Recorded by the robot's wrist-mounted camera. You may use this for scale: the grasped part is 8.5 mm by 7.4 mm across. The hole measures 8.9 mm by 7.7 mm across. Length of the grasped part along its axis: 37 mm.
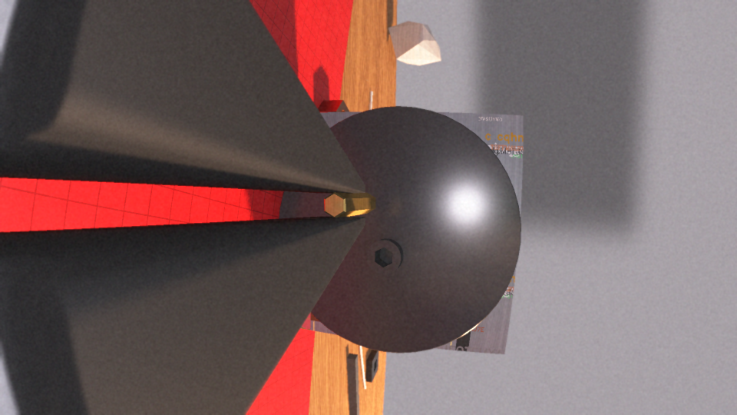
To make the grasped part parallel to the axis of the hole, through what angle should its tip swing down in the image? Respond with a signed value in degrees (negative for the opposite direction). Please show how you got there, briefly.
Tip at (367, 203)
30 mm back along its center line: (342, 204)
If it were straight, that would be at (344, 202)
The difference has a component of 2.1 px down in the image
At about 2.98 px/mm, that's 2.1 / 2.98 = 0.7 mm
Its rear end leans asin(0.7 / 30) = 1° that way, so its tip points up in the image
Final answer: +1

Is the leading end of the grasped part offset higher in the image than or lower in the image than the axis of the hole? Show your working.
Tip at (367, 203), hole at (383, 257)
Gap along the axis ≈ 7.6 mm
Pushed straight in, it lands at (372, 203)
Its miss has a component of 54.2 px up in the image
Scale that way ≈ 2.32 px/mm
Offset = 54.2 / 2.32 = 23.4 mm
Final answer: higher

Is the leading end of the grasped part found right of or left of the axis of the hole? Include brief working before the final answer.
Tip at (367, 203), hole at (383, 257)
Gap along the axis ≈ 7.6 mm
Pushed straight in, it lands at (372, 203)
Its miss has a component of 11.6 px left
Scale that way ≈ 2.26 px/mm
Offset = 11.6 / 2.26 = 5.1 mm
Final answer: left
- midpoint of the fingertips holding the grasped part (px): (343, 204)
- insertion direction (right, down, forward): [0.27, 0.00, 0.96]
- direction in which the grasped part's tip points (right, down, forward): [0.29, -0.02, 0.96]
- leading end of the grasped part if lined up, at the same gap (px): (379, 259)
